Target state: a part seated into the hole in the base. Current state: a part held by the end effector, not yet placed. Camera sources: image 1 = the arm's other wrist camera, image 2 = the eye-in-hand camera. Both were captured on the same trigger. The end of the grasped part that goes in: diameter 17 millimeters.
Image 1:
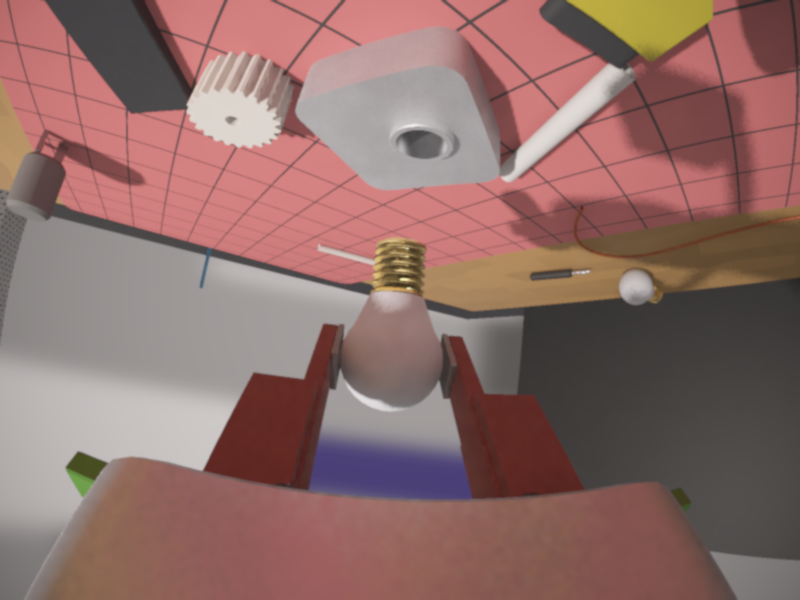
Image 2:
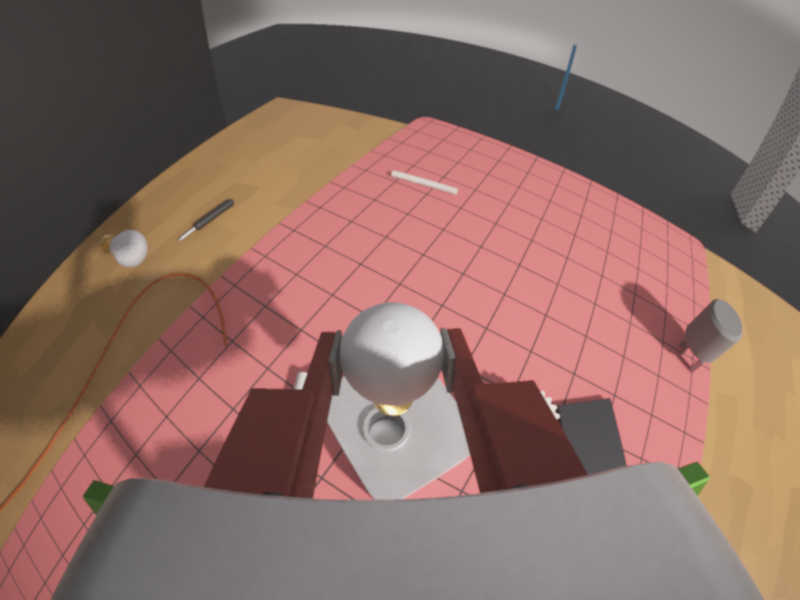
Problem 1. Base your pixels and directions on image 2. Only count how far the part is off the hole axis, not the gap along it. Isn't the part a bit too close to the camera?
No
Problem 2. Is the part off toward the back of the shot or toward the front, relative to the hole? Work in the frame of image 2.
Toward the back
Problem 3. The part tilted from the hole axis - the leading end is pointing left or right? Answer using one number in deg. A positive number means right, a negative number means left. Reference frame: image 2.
2
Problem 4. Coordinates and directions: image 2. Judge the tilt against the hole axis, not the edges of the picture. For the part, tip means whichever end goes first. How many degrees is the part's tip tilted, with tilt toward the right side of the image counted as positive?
2°
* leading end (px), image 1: (401, 245)
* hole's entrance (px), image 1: (421, 145)
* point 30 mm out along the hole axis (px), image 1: (412, 219)
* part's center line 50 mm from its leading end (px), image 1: (387, 403)
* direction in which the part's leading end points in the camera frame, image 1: [0.09, -0.98, 0.19]
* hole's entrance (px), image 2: (386, 427)
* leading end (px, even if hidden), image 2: (393, 396)
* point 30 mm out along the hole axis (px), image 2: (387, 408)
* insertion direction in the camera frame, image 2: [-0.04, 0.59, 0.81]
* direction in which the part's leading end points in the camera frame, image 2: [-0.01, 0.59, 0.81]
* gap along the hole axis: 38.7 mm
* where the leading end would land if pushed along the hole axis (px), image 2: (391, 423)
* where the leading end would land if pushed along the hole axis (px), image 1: (414, 147)
